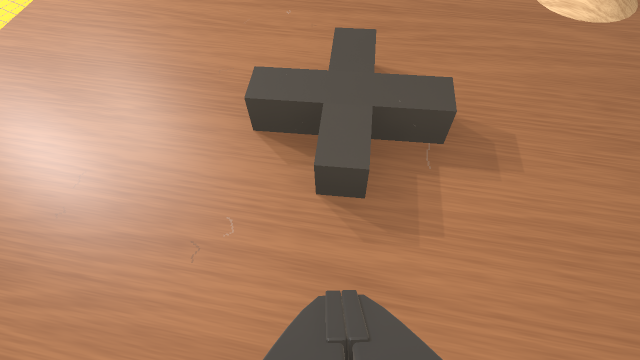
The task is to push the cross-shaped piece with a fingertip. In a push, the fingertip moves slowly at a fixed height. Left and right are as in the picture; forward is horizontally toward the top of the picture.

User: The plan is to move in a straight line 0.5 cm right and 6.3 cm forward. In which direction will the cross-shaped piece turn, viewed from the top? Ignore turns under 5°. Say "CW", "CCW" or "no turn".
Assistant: no turn

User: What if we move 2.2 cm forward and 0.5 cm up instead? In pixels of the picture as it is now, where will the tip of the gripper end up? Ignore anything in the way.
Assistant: [339, 245]
